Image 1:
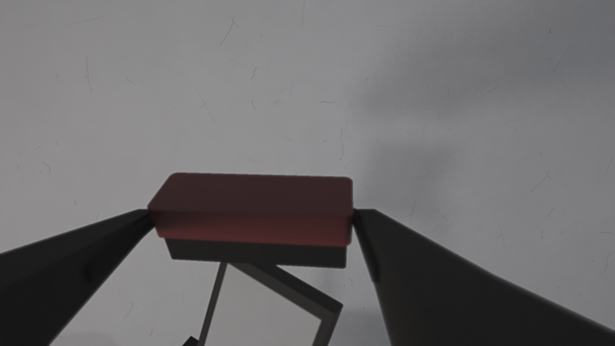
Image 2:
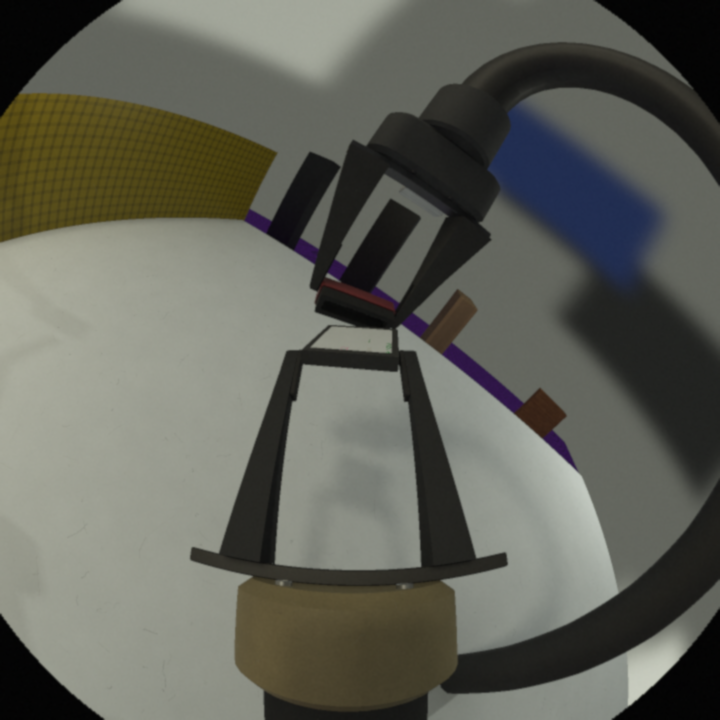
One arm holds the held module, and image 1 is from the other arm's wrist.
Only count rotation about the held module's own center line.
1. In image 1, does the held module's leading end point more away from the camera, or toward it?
toward
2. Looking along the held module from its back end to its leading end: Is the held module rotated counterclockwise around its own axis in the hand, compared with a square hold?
no
